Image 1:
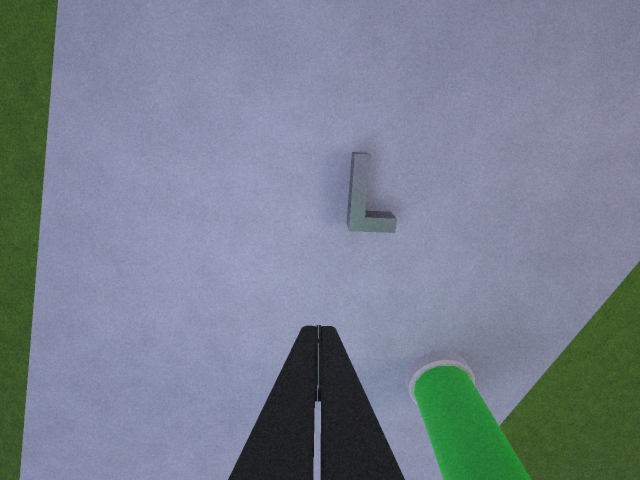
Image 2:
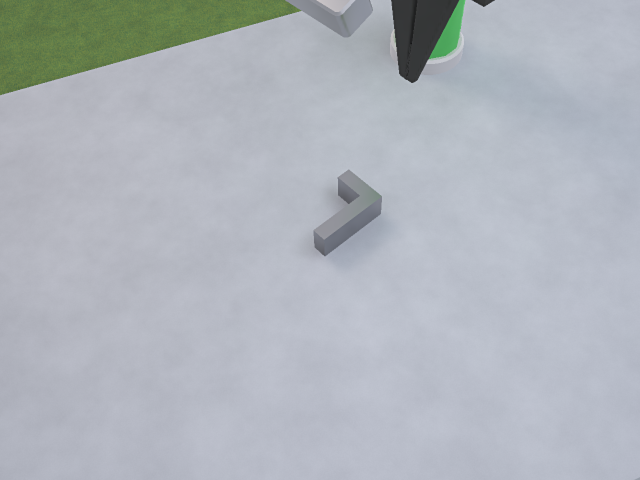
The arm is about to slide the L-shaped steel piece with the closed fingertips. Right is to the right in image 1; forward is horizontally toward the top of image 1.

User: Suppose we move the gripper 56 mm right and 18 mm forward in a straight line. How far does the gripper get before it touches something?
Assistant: All the way
